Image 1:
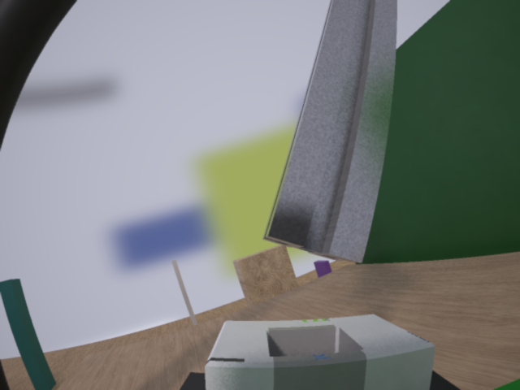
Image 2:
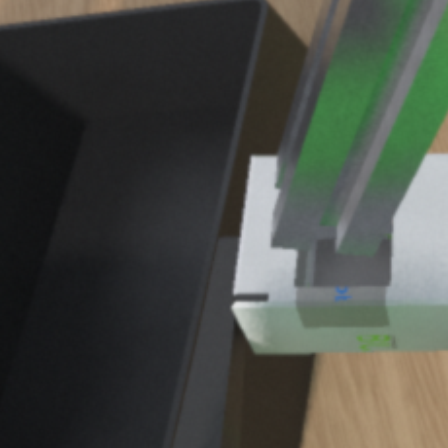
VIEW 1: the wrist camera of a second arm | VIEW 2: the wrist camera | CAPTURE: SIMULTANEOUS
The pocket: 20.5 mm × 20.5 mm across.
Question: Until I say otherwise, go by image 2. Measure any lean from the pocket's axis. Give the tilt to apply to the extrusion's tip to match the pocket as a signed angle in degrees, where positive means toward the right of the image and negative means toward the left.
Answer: +16.4°
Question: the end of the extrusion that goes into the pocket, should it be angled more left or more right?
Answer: right
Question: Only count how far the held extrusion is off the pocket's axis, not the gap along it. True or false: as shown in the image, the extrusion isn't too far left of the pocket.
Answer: False
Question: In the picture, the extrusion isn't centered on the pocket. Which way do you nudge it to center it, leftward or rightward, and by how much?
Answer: Rightward, 2 mm
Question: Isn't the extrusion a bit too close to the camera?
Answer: Yes
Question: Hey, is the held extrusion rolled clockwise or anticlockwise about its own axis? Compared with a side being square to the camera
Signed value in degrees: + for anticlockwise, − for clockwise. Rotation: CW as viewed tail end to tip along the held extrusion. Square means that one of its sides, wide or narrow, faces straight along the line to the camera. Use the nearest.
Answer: 16.9
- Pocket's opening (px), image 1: (310, 340)
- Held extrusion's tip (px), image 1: (306, 250)
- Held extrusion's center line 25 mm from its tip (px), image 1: (332, 151)
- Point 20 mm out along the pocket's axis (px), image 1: (310, 259)
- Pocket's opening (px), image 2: (345, 242)
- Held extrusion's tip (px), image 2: (324, 205)
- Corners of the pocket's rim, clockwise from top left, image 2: (302, 200), (394, 199), (390, 286), (293, 287)
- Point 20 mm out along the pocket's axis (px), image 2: (334, 199)
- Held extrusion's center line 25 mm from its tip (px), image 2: (349, 142)
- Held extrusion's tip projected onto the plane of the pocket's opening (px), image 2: (337, 252)
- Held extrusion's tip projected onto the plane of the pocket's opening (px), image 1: (305, 343)
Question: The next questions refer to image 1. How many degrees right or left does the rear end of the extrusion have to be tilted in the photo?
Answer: 16.8° left.
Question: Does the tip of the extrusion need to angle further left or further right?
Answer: Further right
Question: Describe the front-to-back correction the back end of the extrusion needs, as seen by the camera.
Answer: Leaning toward the camera
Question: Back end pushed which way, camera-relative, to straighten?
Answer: Toward the camera.
